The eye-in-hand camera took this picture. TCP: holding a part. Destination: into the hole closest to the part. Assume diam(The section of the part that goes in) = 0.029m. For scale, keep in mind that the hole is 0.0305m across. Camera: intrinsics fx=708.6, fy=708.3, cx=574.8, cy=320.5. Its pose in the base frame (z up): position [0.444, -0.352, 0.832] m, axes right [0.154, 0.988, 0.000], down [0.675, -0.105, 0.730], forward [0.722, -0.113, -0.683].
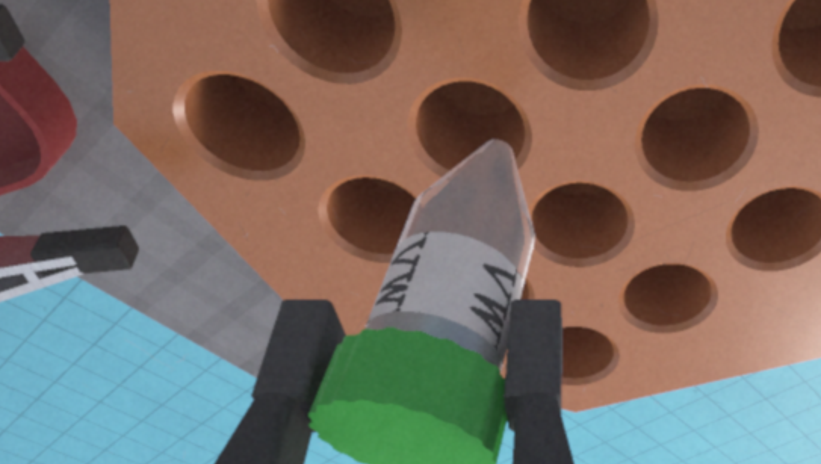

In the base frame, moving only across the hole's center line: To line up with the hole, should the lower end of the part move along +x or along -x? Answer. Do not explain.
+x
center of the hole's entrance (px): [470, 135]
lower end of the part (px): [498, 150]

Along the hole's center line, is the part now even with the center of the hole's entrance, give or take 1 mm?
no

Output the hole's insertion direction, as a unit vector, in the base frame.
[0.00, 0.00, -1.00]

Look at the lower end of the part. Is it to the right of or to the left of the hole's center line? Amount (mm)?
8 mm right

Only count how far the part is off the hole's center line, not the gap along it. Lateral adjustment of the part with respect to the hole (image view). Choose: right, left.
Left

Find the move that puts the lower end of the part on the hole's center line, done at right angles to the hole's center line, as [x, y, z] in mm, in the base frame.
[5.6, -10.9, 0.0]

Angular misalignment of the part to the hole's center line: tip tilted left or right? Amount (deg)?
7° right
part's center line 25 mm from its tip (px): [474, 224]

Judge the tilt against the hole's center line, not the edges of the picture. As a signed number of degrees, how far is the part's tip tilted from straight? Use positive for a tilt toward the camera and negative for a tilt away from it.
+11°

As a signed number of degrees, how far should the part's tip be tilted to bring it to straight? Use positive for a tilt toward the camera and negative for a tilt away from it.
-11°

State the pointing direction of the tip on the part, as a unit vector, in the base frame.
[-0.13, 0.19, -0.97]
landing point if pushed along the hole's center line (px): [503, 112]

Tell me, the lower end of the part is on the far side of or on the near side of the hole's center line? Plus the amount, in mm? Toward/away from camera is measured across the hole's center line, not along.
9 mm to the near side

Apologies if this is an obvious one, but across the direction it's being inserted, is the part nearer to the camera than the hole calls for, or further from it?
nearer
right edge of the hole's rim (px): [524, 145]
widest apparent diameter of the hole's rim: 112 px
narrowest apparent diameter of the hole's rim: 93 px
